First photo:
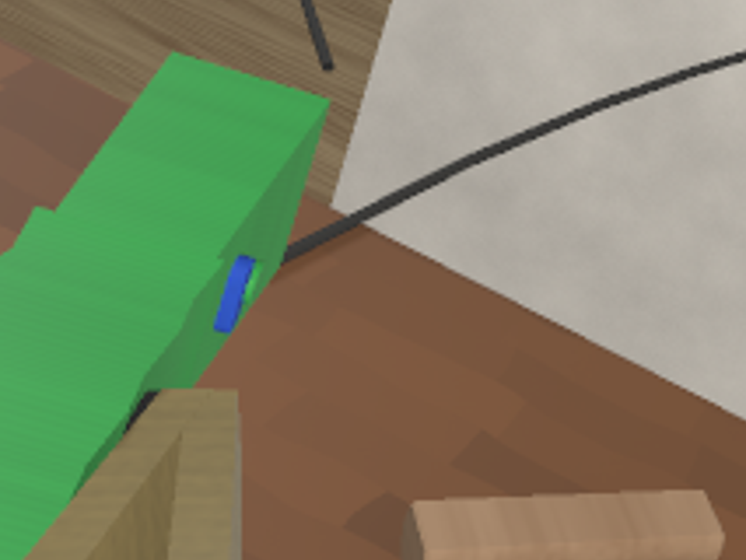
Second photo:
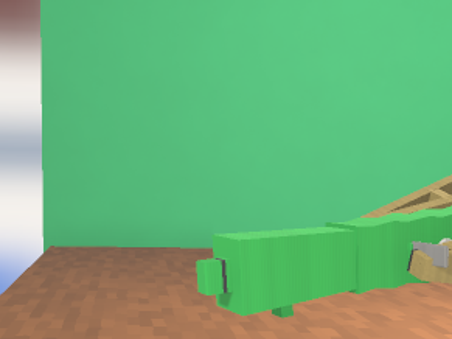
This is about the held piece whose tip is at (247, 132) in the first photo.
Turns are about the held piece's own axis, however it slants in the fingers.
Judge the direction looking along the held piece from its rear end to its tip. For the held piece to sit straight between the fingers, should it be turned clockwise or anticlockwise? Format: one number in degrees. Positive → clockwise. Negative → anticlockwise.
-18.0

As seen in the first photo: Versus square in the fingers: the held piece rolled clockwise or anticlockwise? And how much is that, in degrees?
18.0° clockwise

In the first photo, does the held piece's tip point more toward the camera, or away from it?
Away

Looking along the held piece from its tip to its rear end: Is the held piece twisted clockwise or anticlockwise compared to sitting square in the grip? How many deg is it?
18.0° anticlockwise
